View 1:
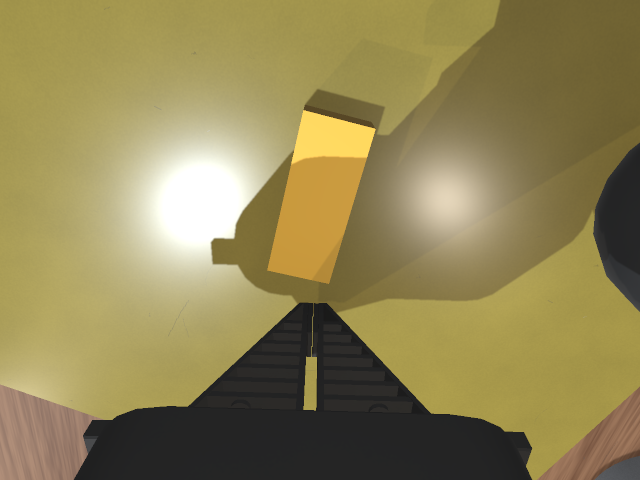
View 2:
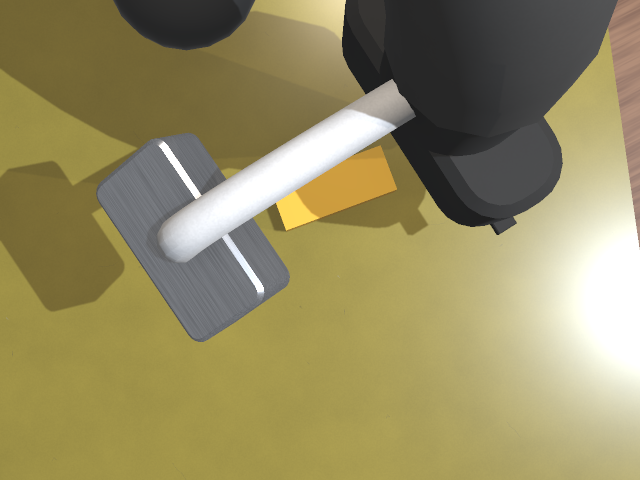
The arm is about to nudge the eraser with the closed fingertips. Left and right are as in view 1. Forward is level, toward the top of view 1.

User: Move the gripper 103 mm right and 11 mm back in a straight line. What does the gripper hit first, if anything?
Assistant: Nothing
